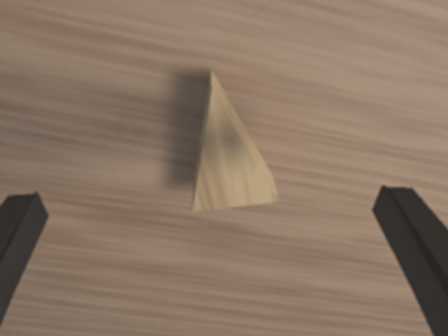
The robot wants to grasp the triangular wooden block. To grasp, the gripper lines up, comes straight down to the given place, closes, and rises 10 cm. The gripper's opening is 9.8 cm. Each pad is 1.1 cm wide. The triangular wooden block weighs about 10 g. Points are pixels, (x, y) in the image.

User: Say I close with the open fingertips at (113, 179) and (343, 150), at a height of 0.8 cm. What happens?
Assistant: It's held firmly, and lifts cleanly.
